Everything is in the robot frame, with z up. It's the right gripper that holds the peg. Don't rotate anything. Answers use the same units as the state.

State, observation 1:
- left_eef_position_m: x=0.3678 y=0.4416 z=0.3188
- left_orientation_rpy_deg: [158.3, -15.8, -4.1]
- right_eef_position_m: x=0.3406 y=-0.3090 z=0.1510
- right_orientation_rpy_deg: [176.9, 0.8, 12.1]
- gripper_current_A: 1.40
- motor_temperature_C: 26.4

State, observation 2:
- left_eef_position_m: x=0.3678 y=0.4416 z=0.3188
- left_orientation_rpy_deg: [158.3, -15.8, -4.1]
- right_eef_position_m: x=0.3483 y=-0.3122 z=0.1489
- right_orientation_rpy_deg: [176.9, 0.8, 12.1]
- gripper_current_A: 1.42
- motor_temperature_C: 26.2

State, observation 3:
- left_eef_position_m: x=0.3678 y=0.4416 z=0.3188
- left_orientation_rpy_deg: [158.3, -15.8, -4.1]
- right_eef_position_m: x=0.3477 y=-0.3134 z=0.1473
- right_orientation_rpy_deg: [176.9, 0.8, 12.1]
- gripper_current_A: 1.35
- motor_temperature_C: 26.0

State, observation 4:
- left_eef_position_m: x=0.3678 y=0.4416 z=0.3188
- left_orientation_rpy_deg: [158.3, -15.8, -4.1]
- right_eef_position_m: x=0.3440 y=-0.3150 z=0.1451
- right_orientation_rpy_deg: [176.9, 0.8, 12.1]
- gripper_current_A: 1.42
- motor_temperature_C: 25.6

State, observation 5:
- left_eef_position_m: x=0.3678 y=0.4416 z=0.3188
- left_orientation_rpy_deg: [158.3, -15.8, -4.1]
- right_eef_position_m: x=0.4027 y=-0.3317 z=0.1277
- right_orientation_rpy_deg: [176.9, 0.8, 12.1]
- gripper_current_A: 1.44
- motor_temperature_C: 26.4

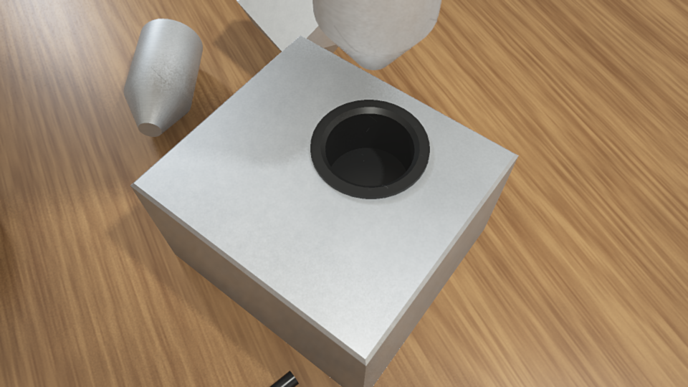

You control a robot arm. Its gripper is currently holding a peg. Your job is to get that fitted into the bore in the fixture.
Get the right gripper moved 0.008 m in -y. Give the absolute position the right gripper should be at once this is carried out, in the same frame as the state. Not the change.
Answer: x=0.4027 y=-0.3397 z=0.1277
